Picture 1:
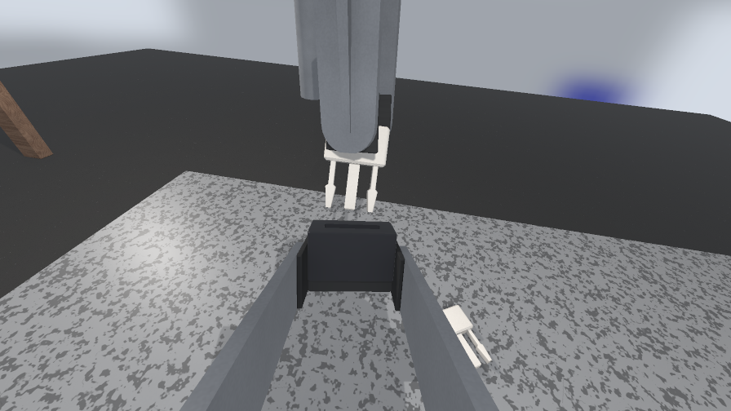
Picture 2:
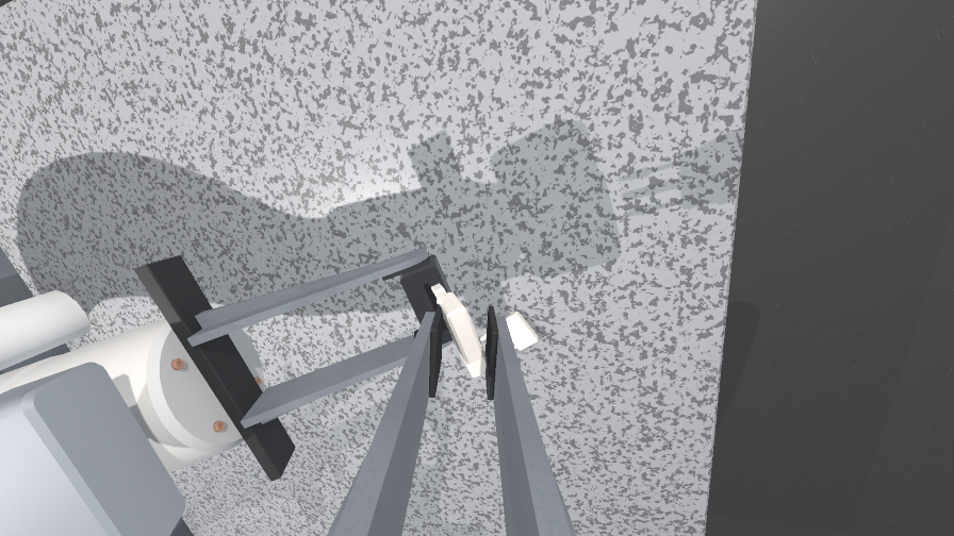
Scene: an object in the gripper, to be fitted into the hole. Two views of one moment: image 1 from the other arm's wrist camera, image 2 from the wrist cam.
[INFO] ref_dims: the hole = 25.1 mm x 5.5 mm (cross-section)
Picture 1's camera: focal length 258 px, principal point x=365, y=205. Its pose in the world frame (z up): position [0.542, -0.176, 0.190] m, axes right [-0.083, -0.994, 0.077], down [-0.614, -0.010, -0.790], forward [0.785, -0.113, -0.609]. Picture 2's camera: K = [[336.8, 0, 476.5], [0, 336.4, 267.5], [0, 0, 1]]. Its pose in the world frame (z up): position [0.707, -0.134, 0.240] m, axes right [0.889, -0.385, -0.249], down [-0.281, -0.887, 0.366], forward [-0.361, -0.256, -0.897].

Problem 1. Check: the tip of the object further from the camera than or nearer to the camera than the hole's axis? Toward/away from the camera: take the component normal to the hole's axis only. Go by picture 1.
Further

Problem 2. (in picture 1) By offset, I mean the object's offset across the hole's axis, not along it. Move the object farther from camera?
No

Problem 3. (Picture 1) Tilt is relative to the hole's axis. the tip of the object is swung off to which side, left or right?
left

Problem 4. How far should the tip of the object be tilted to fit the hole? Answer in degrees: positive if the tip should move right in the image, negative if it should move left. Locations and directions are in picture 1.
+4.3°

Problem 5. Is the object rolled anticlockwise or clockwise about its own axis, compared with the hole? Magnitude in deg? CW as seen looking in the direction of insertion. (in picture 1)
Clockwise, 0.3°

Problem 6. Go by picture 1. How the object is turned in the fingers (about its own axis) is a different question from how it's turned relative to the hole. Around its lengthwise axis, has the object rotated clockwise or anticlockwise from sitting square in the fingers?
Anticlockwise

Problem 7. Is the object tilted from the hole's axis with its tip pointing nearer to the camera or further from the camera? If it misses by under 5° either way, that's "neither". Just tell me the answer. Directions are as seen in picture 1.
Nearer

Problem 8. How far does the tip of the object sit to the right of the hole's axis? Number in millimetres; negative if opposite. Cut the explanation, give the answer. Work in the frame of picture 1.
-1.8

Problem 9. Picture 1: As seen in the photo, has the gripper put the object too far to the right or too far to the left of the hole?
It has put it too far to the left.
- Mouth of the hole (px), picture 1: x=352, y=226
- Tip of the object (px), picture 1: x=349, y=209
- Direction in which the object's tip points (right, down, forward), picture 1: [-0.12, 0.99, 0.07]
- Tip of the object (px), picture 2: x=444, y=305
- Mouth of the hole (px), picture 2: x=433, y=308
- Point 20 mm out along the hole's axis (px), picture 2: x=434, y=325
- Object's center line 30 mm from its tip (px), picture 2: x=462, y=334
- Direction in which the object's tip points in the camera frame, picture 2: [-0.32, -0.24, 0.92]
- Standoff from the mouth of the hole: 6.4 mm
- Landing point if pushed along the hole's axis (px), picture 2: x=443, y=301
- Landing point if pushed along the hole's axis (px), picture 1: x=348, y=222

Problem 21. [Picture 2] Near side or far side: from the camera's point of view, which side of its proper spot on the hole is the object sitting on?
Near side

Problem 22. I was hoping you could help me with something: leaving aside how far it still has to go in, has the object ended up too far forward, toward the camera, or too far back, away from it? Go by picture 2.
forward
